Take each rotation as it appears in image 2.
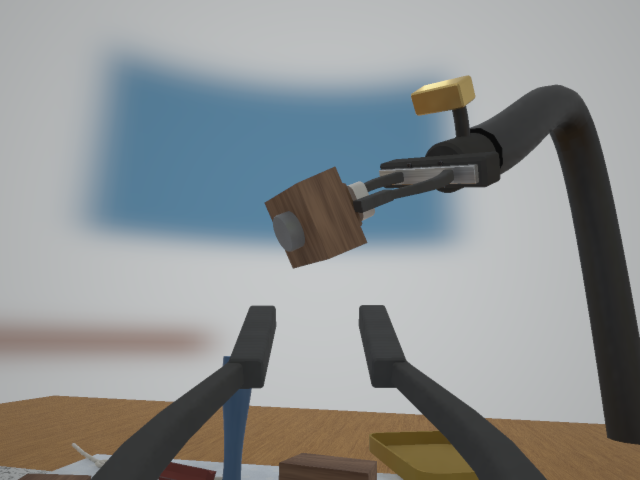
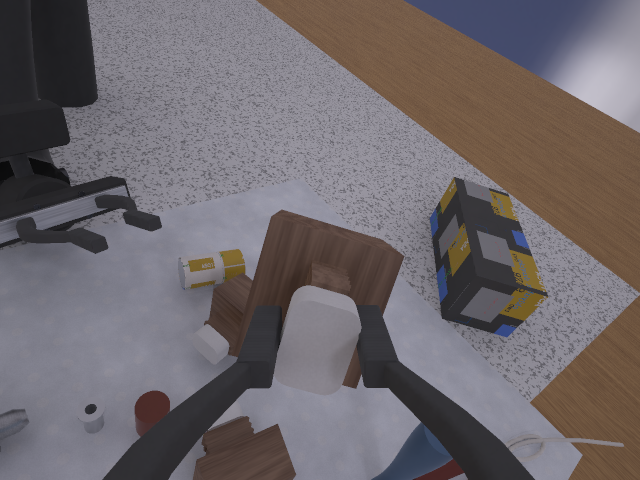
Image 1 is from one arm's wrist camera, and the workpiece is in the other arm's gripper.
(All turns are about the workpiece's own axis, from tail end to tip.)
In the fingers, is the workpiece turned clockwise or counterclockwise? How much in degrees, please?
clockwise, 17 degrees
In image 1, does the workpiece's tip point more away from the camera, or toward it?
toward
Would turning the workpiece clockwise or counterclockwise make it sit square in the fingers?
counterclockwise
